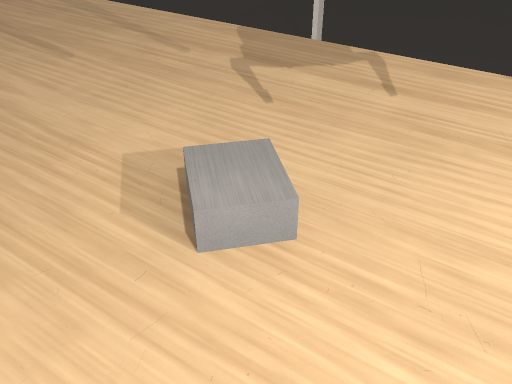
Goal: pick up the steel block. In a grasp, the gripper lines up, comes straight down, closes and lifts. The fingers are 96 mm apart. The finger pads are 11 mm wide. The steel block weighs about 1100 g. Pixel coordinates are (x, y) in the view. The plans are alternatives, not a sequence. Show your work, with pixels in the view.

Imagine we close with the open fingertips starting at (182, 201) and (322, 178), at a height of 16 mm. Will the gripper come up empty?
Way in: clear.
The fingers overlap it by 16 mm from their tips.
Width at the pads: 61 mm
Once gripped, the pads press on it head-on.
Weight: about 1100 g
Center of mass: (236, 190), 3 mm horizontally from the middle of where it's gripped
The pads can hold that.
Answer: No.

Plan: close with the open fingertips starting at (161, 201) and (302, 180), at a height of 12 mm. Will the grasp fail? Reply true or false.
Way in: clear.
The fingers overlap it by 19 mm from their tips.
Width at the pads: 62 mm
Once gripped, the pads press on it head-on.
Weight: about 1100 g
Center of mass: (236, 190), 5 mm horizontally from the middle of where it's gripped
The pads can hold that.
Answer: false

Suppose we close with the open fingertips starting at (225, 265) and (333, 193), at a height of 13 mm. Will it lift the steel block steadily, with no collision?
Way in: clear.
The fingers overlap it by 19 mm from their tips.
They meet a corner or a slope.
That's too steep for friction to hold.
Answer: No.

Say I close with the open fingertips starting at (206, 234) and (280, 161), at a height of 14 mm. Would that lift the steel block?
Way in: a finger hits the steel block at (202, 210).
Answer: No

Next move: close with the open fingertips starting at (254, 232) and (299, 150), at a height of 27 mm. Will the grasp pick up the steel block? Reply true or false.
Way in: clear.
The fingers overlap it by 4 mm from their tips.
They meet a corner or a slope.
That's too steep for friction to hold.
Answer: false
